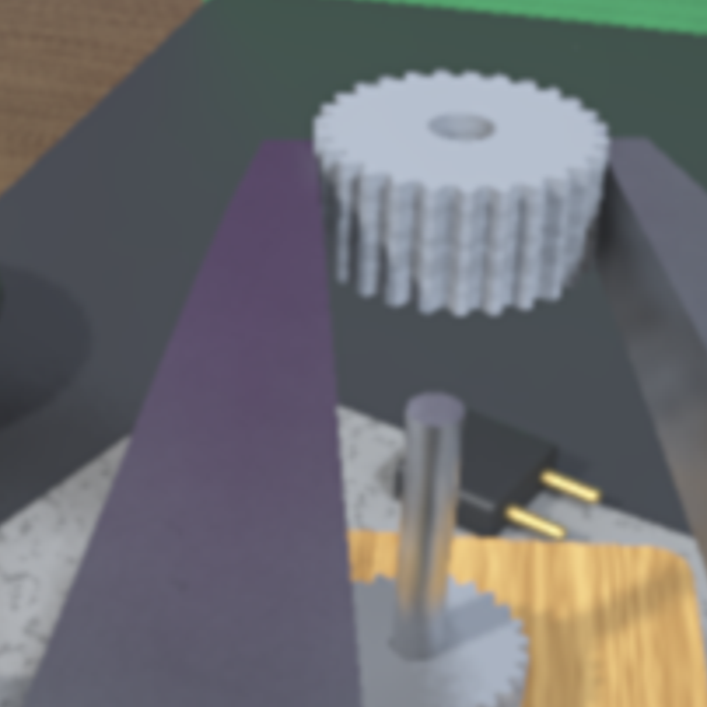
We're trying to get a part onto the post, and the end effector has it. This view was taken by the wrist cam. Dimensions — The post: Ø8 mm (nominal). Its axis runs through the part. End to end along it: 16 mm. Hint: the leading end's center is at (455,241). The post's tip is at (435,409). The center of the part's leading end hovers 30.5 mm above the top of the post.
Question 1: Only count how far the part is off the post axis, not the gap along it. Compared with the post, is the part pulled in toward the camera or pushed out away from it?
Pulled in
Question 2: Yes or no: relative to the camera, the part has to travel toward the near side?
No
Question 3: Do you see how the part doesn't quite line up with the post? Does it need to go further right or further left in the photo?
It needs to go further left.
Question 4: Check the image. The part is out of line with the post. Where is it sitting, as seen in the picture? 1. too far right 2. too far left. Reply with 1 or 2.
1
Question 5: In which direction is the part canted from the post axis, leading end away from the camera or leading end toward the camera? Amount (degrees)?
0°
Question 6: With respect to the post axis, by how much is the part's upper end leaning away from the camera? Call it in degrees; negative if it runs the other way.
0
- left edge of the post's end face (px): (407,407)
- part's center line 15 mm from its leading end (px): (461,132)
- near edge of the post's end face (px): (434,426)
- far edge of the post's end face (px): (436,393)
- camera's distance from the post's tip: 20.2 cm
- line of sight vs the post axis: 55°
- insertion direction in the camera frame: [0.00, 0.94, 0.35]
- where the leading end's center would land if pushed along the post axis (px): (441,436)
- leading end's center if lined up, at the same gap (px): (448,217)
